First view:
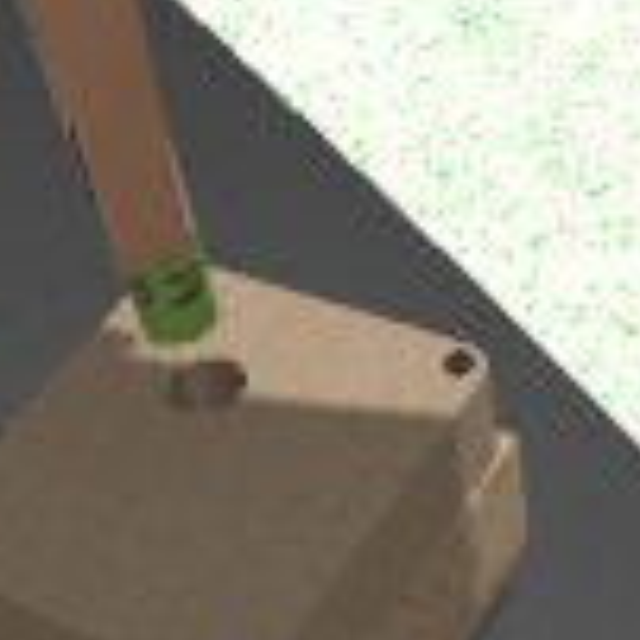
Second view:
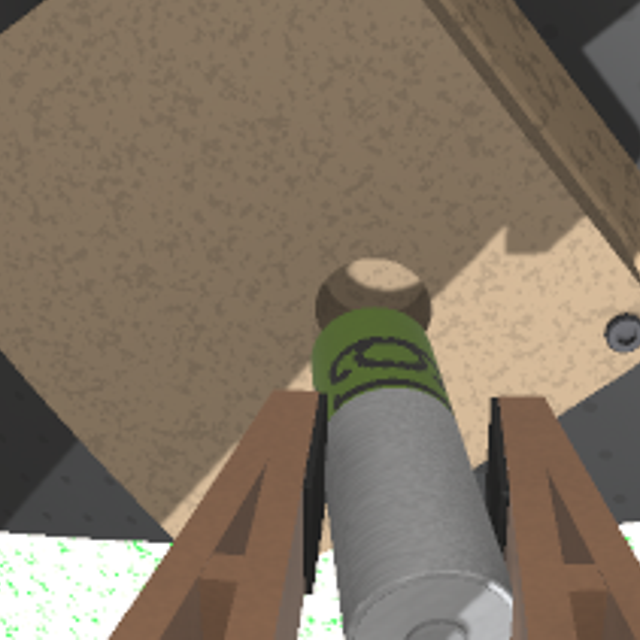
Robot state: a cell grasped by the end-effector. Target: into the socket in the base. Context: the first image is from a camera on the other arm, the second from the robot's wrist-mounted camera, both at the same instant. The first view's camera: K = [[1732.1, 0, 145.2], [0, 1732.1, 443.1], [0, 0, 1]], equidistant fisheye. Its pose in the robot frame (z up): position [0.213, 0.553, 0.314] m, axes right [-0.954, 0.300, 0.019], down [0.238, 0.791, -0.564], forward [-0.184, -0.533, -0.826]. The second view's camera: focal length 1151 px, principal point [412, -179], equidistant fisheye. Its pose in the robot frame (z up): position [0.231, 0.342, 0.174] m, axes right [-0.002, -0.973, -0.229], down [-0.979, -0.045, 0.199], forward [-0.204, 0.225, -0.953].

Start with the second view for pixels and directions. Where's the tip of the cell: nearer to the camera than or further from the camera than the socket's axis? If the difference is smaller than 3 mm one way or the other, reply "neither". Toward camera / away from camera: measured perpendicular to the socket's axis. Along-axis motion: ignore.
neither
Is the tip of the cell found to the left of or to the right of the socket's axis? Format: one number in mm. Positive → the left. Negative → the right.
0.0
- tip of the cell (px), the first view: [181, 323]
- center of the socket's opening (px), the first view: [206, 384]
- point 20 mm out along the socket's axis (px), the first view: [183, 305]
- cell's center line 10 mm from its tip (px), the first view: [167, 278]
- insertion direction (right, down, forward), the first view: [0.23, 0.68, 0.69]
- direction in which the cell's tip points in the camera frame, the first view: [0.25, 0.76, 0.60]
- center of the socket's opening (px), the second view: [373, 310]
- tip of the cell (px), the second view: [371, 358]
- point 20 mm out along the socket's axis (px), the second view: [370, 383]
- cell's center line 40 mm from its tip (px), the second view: [418, 565]
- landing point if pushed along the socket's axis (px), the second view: [374, 301]
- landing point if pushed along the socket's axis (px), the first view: [199, 387]
